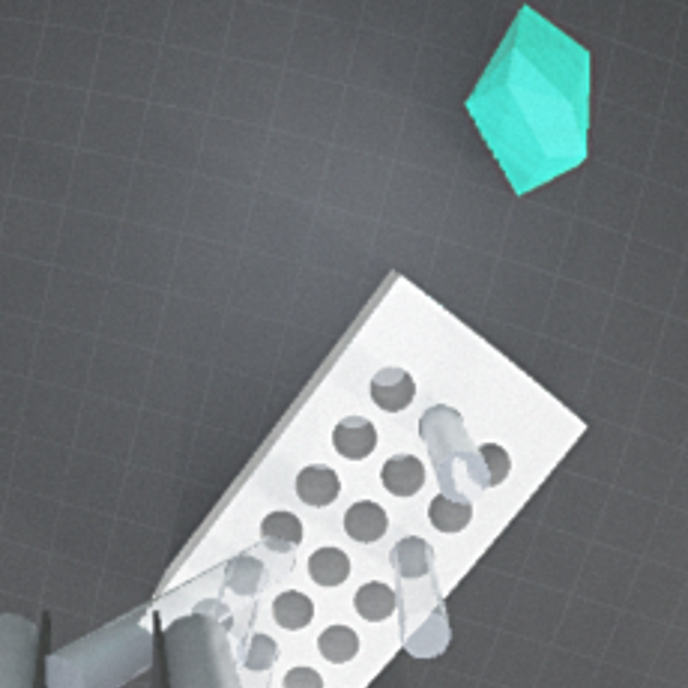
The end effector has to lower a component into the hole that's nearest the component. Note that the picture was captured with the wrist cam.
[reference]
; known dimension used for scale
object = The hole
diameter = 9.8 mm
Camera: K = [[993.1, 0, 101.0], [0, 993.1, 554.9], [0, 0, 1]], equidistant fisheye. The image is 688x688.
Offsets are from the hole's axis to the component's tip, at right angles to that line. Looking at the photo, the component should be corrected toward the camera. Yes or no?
No
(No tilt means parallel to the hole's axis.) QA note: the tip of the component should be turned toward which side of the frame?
Left
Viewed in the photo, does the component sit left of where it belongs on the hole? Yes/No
No
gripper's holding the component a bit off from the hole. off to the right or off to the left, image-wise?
to the right
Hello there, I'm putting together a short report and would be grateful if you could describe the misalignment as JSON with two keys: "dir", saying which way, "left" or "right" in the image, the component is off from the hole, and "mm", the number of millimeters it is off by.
{"dir": "right", "mm": 2.8}
